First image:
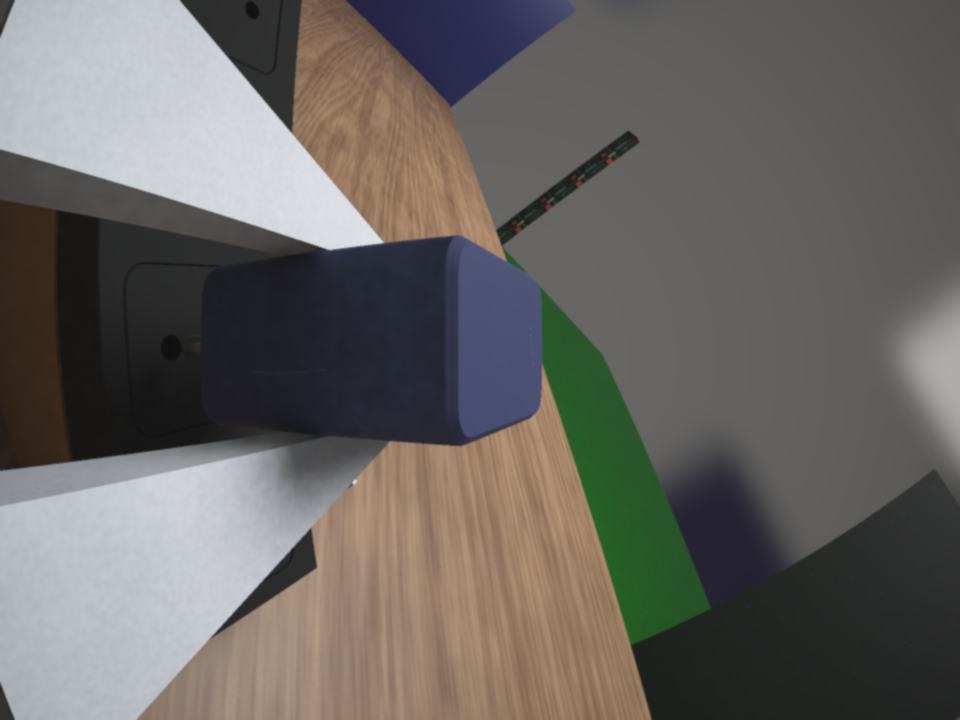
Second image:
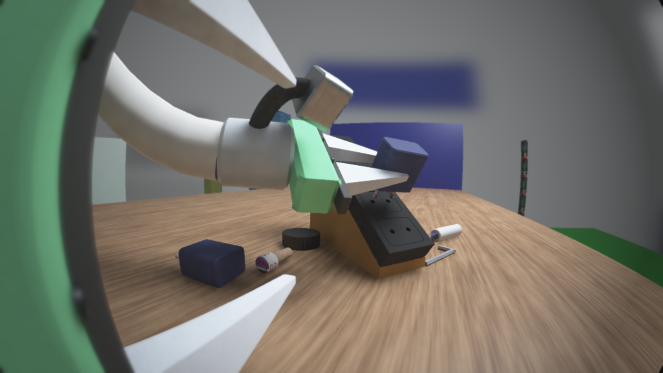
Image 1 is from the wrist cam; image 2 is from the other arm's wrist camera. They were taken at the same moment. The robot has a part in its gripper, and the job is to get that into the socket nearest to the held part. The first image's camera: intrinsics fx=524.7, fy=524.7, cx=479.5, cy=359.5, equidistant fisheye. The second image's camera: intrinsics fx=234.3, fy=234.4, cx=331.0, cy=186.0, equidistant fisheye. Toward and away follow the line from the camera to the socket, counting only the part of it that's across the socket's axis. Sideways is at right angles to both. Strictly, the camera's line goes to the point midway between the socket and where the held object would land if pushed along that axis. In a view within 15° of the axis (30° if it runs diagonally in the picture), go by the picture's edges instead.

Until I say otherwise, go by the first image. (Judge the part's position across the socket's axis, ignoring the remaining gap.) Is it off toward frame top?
No
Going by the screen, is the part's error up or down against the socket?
The error is down on the screen.
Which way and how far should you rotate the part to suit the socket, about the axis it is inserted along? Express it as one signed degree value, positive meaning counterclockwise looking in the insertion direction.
+6°
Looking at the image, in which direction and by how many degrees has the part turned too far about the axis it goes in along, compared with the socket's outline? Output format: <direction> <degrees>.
clockwise 6
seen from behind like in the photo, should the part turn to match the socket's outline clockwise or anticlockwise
anticlockwise
